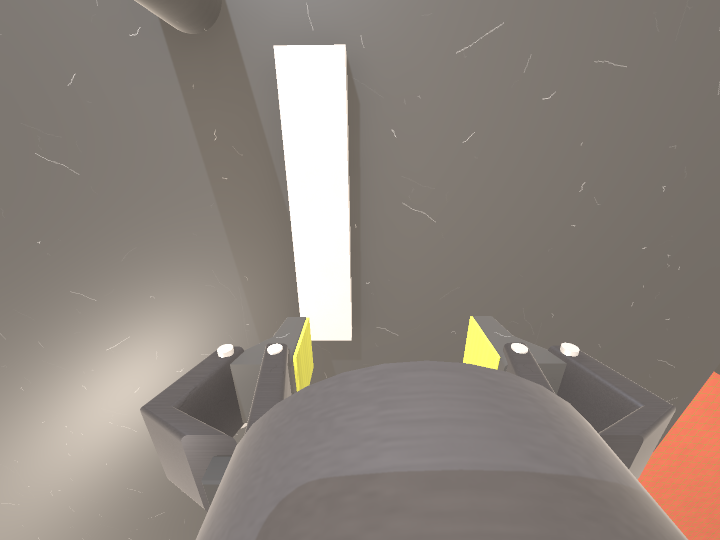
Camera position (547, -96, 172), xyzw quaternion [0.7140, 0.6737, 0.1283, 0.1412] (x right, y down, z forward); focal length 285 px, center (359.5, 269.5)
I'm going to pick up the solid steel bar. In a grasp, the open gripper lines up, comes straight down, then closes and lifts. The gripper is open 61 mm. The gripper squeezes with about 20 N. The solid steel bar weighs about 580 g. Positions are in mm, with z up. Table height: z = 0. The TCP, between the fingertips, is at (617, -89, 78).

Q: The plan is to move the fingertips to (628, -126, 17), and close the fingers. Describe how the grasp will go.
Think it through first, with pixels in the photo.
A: Open fingertips: (270, 300) and (369, 300)
Their height above the table: 17 mm
Way in: clear.
Between the pads: nothing. They close 3 mm short of it.
Answer: The fingers miss it, and close on air.

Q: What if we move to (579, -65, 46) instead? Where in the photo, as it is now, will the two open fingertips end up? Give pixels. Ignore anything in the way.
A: (366, 226) and (502, 225)

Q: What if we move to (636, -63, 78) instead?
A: (378, 378) and (524, 378)

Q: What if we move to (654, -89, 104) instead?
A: (312, 473) and (482, 474)

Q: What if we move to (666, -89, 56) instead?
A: (329, 394) and (444, 394)

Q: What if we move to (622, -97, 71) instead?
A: (297, 343) and (440, 343)

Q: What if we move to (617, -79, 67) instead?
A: (338, 326) and (481, 326)

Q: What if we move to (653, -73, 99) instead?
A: (356, 456) and (521, 456)

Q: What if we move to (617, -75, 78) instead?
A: (346, 341) and (501, 340)
